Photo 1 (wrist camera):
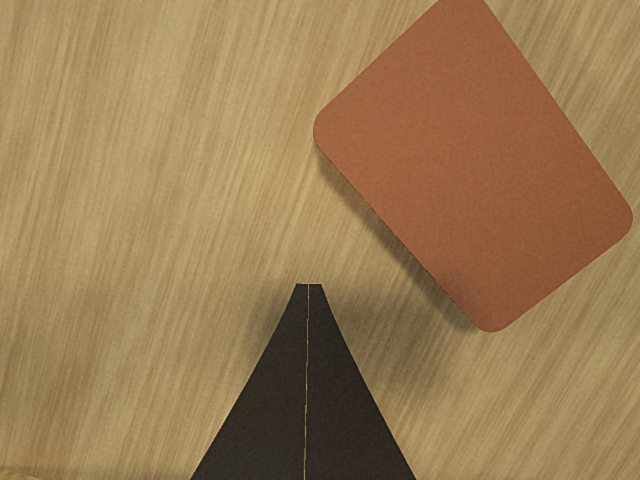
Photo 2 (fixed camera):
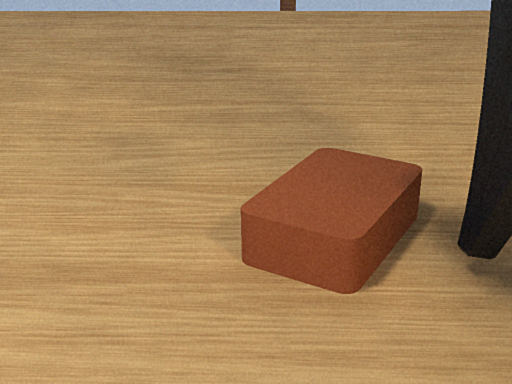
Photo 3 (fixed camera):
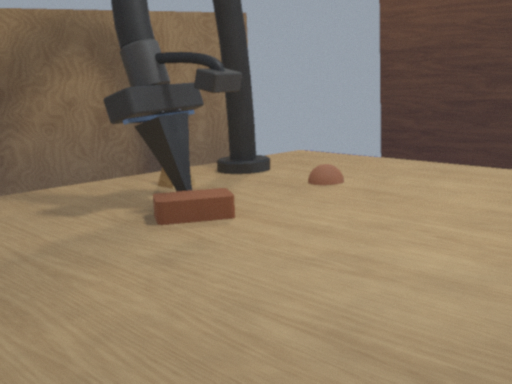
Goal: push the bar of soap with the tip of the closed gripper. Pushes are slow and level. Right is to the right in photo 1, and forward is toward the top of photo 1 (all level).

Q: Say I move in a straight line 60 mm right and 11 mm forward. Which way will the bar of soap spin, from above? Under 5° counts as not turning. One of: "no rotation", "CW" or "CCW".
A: CCW
